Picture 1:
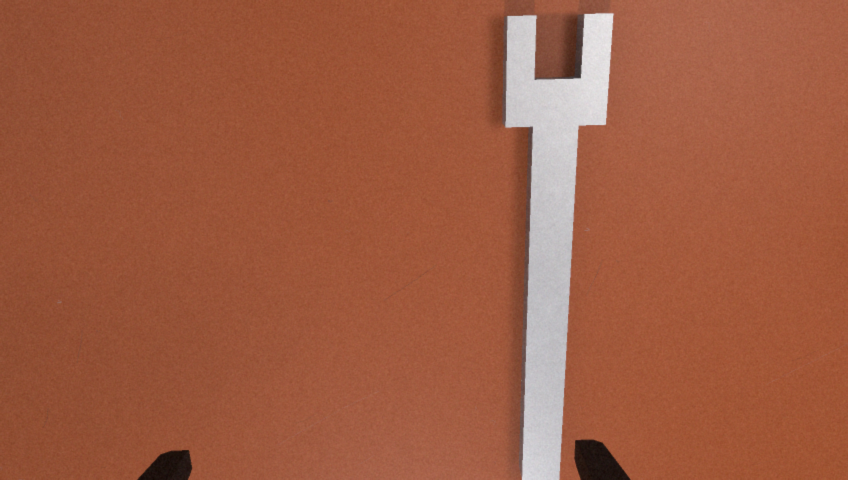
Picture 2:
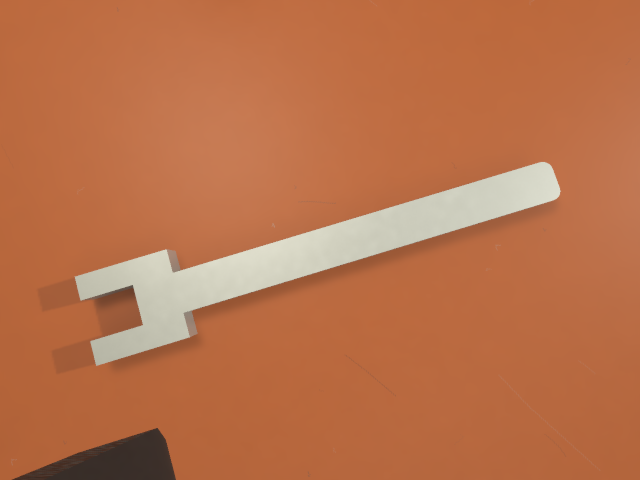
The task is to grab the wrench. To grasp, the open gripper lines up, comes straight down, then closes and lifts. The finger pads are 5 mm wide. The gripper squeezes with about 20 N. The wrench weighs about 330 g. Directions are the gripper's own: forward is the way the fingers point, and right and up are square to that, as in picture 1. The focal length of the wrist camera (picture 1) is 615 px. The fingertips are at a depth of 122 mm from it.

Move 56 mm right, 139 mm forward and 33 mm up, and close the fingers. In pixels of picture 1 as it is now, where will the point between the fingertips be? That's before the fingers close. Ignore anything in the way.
(541, 151)

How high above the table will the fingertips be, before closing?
6 mm

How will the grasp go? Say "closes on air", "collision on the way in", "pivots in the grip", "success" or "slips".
success
